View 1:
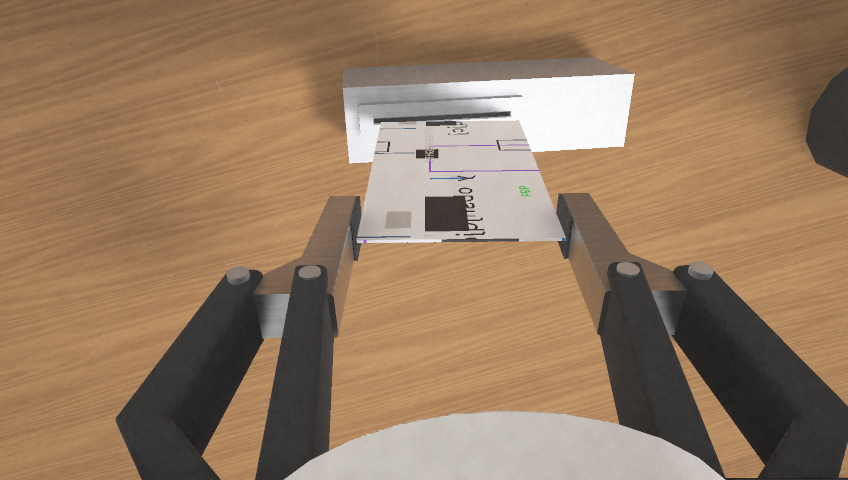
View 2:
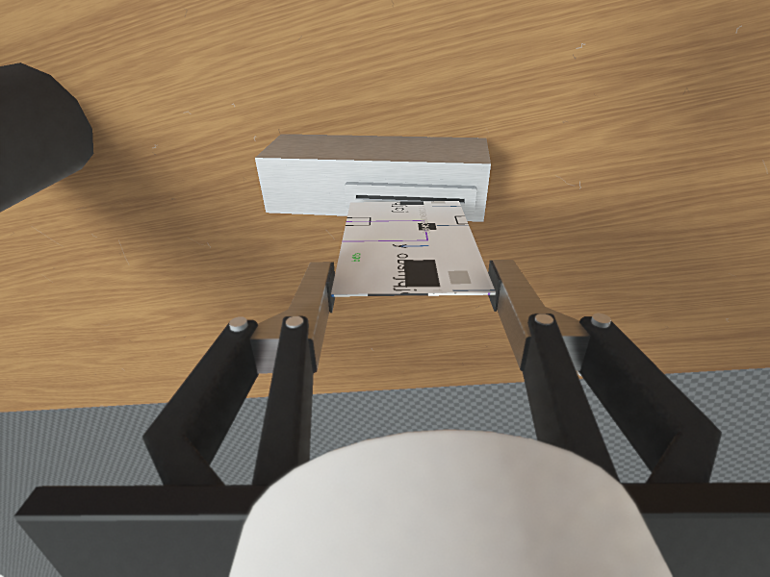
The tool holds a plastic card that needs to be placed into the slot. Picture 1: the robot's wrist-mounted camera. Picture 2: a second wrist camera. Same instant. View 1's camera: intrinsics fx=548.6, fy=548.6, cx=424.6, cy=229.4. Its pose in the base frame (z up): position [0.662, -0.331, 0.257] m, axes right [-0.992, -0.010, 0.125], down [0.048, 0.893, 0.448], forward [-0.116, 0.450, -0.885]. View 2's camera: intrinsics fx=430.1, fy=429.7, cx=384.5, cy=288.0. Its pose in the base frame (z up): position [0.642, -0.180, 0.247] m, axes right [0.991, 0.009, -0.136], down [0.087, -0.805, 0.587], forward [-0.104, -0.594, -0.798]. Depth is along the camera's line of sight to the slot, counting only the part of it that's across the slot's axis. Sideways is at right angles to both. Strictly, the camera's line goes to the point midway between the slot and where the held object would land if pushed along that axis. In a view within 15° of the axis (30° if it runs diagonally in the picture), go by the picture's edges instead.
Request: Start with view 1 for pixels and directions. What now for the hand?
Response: Tilt the plastic card's tail end 9 degrees to the right, pivoting on its leading end. Shift the plastic card 1.4 mm to the left and 1.3 mm toward the viewer. Then slide it straight in.
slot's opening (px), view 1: (443, 117)
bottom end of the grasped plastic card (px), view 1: (449, 122)
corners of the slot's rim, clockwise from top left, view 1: (375, 119), (509, 112), (509, 116), (375, 123)
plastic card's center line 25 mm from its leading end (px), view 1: (452, 147)
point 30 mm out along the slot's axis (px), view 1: (456, 140)
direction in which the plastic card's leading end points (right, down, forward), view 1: [0.01, -0.52, 0.85]
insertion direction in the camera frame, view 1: [-0.12, -0.45, 0.89]
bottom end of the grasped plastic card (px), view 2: (404, 202)
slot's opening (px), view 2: (409, 199)
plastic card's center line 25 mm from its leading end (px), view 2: (406, 222)
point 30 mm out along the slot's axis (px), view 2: (403, 226)
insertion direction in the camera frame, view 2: [0.14, -0.59, 0.80]
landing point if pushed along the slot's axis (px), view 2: (405, 198)
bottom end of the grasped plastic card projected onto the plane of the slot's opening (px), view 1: (447, 118)
